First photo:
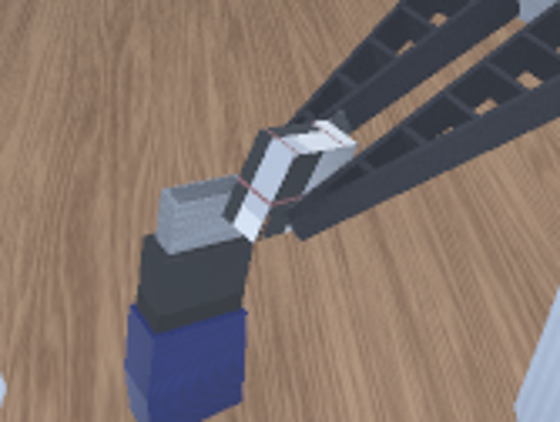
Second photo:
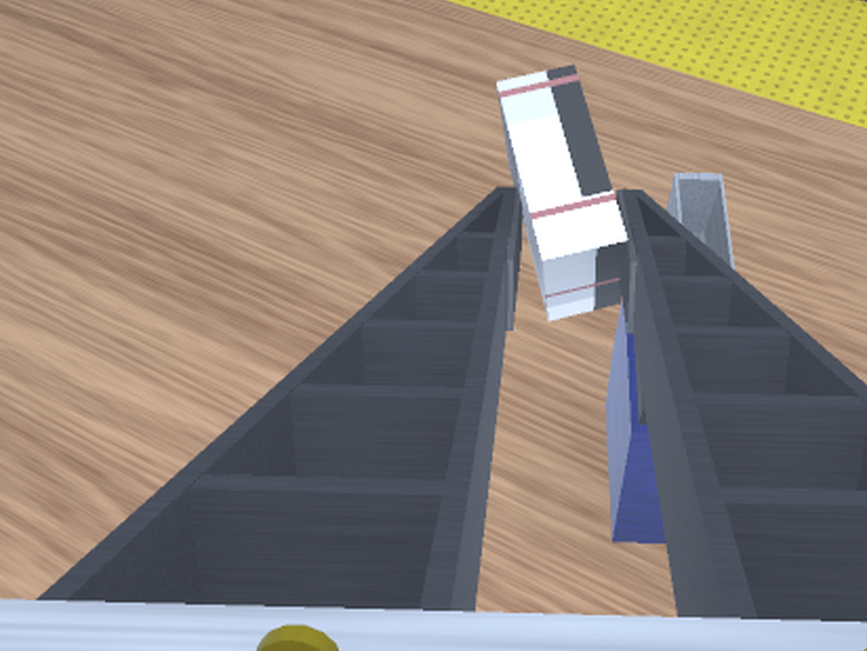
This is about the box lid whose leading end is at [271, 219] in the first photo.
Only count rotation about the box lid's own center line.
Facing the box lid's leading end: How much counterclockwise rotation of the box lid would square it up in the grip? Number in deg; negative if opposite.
15
